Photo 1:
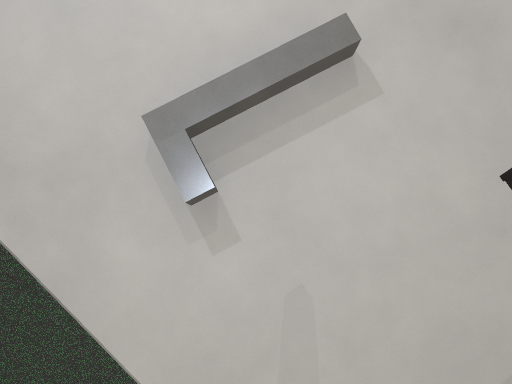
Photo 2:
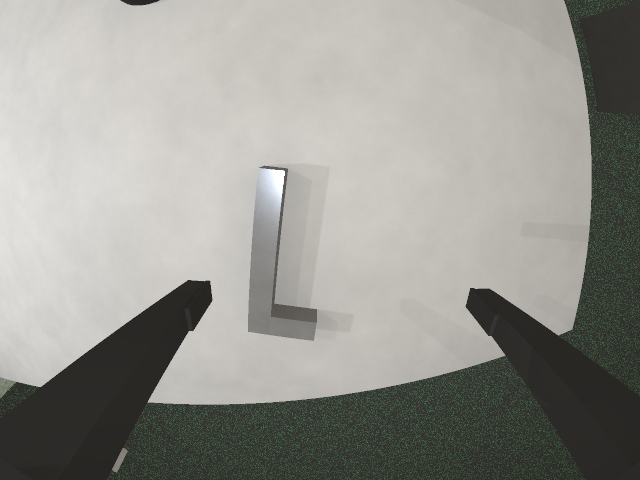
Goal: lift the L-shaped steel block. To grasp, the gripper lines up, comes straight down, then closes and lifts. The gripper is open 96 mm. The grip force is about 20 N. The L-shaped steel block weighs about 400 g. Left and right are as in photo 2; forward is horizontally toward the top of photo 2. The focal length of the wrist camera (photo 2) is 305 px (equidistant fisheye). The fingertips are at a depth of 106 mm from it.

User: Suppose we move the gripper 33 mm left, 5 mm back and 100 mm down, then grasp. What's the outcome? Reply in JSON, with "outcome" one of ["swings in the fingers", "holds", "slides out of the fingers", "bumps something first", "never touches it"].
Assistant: {"outcome": "swings in the fingers"}
